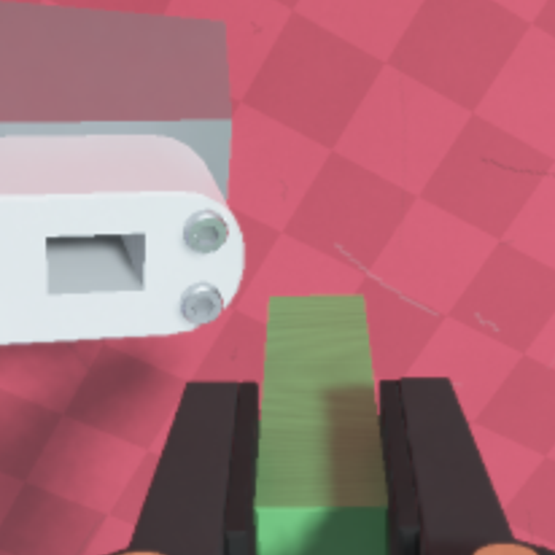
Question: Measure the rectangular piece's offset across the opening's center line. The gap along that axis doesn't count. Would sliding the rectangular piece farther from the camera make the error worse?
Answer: Yes
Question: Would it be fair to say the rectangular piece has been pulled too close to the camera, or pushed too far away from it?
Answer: pushed
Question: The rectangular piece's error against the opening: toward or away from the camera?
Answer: Away
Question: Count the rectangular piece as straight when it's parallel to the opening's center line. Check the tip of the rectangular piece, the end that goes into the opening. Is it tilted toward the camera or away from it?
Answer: Away from it
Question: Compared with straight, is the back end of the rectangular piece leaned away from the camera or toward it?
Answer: Toward the camera
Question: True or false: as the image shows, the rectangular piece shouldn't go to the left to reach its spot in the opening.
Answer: False
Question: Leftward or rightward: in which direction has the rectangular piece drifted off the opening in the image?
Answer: Rightward
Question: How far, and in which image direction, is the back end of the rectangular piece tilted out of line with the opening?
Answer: 10° to the left
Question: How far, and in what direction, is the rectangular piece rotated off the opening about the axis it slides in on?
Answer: 5 degrees counterclockwise
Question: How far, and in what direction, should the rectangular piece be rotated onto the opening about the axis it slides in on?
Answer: 5 degrees clockwise
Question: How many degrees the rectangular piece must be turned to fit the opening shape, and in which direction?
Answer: 5° clockwise
